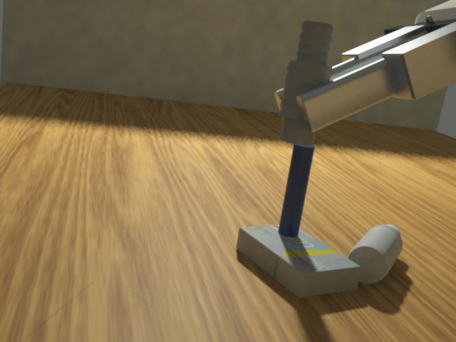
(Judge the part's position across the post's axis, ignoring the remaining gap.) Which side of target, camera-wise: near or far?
Near.
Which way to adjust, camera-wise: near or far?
Far.
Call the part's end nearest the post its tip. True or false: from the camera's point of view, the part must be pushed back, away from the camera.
True
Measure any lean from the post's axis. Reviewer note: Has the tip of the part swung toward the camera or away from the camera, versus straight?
The tip has swung 5.5° toward the camera.
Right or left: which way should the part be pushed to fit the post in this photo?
It should be pushed to the right.
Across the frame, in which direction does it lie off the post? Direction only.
left
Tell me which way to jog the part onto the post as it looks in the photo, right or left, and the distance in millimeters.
Right, 5 millimeters
